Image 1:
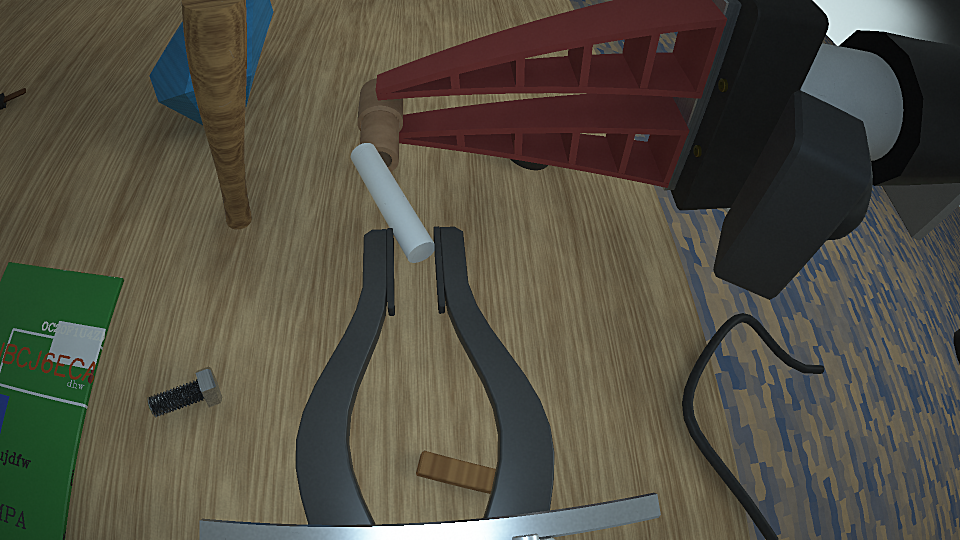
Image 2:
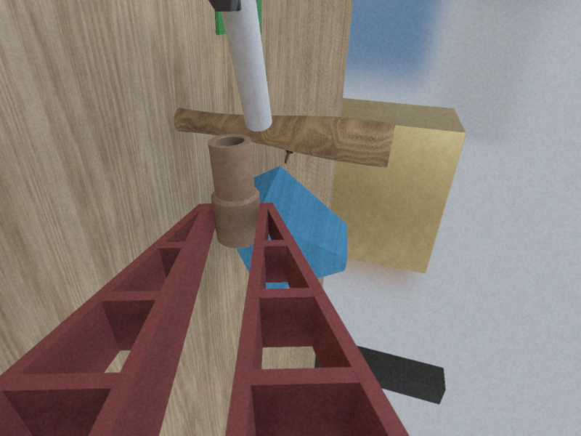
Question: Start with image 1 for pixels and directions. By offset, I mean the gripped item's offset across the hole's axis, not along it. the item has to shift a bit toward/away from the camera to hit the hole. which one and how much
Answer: away, 8 mm
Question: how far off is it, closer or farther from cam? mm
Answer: closer, 8 mm
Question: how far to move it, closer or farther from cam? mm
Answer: farther, 8 mm
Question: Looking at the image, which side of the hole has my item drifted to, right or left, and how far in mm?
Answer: Left, 5 mm
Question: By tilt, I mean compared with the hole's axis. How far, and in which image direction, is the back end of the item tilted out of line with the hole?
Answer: 24° to the right
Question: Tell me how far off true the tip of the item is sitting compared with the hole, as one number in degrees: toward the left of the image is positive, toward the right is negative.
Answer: 24°
